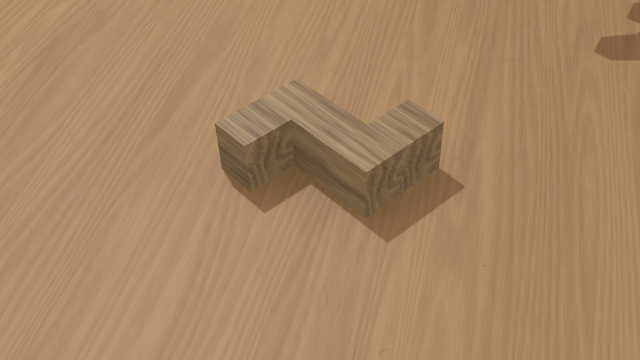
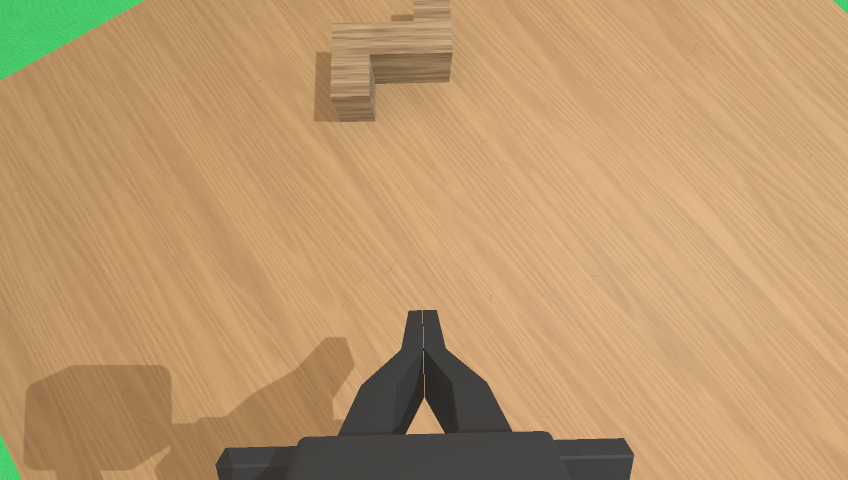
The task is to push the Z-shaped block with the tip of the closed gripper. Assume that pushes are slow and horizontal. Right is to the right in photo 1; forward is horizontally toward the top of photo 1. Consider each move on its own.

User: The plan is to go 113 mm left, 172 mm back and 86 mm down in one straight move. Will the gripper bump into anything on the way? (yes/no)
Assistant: yes

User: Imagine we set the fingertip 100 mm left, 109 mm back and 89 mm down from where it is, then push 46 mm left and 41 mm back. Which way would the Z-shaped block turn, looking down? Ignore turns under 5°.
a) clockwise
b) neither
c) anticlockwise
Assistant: b

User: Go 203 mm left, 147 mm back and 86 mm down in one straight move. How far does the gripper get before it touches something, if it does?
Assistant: About 201 mm

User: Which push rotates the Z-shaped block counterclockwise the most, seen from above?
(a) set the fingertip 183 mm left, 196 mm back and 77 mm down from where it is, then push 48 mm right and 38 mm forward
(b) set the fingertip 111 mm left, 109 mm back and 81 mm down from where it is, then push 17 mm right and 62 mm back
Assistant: (a)

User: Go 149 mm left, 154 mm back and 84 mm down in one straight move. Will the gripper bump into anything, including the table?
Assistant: Yes

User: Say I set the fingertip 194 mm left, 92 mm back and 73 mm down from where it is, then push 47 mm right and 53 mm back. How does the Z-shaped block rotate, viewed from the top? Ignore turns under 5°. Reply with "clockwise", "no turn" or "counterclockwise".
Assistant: no turn

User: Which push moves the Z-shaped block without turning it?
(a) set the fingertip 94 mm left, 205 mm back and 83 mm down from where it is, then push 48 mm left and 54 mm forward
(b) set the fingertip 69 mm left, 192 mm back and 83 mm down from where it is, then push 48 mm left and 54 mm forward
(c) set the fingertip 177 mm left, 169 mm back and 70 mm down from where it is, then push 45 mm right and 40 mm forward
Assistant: (a)

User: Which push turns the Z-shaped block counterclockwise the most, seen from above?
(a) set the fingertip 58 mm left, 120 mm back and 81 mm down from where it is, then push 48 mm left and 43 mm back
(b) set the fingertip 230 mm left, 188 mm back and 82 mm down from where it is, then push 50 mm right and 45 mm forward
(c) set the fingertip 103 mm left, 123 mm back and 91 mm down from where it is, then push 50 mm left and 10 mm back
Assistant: (c)
